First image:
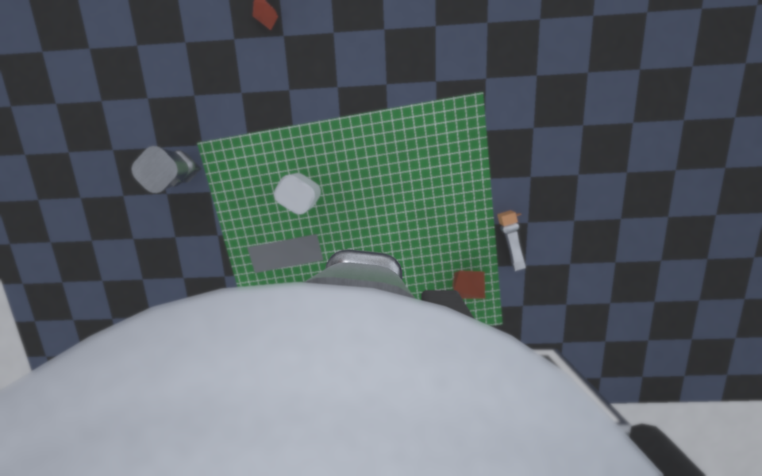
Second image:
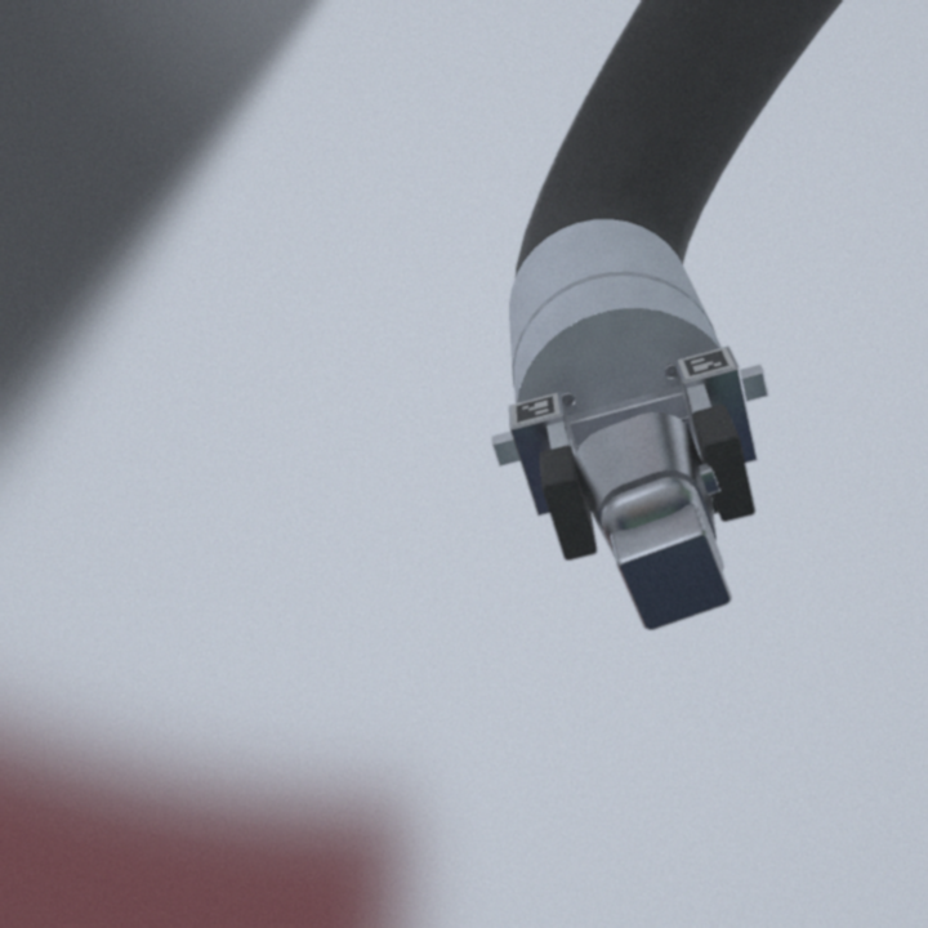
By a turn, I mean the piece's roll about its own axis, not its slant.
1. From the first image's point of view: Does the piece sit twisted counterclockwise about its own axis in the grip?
No

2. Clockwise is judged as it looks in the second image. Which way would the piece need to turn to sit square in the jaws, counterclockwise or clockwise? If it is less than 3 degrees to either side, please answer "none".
Clockwise

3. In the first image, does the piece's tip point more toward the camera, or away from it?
Away
